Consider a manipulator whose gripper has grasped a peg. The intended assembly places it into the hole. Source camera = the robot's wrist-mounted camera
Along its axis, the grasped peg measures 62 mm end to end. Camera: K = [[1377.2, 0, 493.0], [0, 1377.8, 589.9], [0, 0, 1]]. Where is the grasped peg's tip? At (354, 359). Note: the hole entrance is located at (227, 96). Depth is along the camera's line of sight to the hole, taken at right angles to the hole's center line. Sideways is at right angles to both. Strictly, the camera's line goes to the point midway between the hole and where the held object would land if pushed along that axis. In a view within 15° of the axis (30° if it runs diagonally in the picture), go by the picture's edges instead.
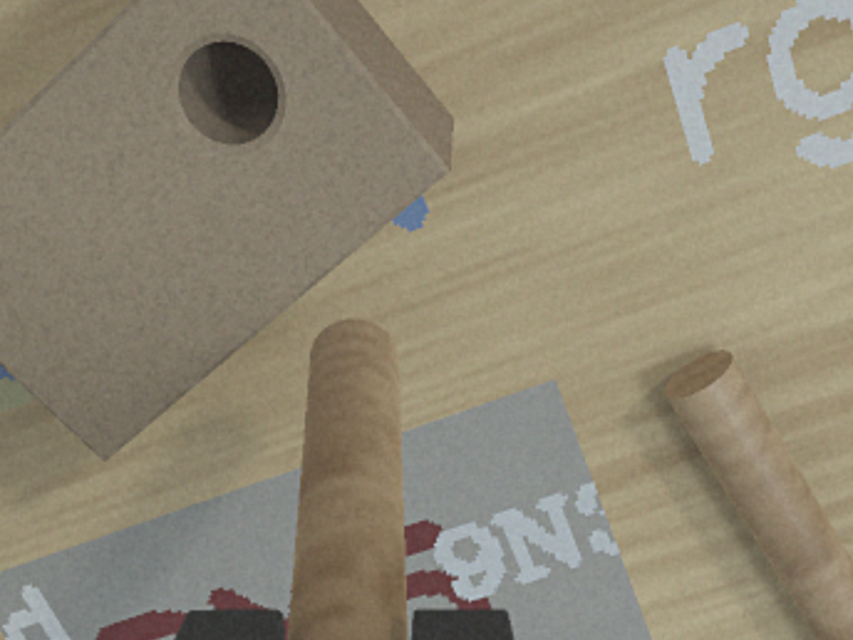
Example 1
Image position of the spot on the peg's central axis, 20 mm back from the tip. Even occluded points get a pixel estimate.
(352, 459)
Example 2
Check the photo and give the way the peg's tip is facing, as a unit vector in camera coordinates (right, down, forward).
[-0.07, -0.60, 0.80]
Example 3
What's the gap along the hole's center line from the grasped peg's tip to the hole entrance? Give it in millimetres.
Unclear when looking along the axis: about 0 to 6 mm. A look from the side would help.
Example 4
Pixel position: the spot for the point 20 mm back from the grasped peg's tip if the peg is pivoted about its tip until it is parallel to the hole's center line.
(337, 441)
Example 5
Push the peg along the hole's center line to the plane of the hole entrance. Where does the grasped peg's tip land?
(355, 353)
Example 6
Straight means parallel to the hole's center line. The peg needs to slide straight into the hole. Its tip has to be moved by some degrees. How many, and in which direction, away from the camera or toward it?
4 degrees, away from the camera.
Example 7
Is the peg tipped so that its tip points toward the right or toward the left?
Its tip points toward the left.
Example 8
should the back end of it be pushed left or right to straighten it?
left
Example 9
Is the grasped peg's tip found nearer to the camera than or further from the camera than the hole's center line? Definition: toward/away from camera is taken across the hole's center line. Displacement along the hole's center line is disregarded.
further
